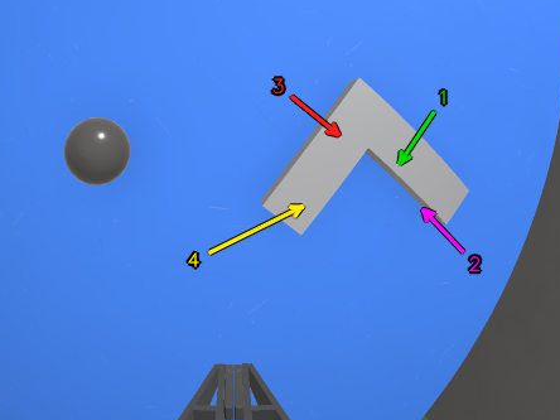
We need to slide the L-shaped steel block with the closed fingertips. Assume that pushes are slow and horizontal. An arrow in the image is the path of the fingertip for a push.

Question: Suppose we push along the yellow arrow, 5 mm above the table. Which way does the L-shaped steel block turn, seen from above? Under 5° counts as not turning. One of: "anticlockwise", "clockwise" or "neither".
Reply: neither
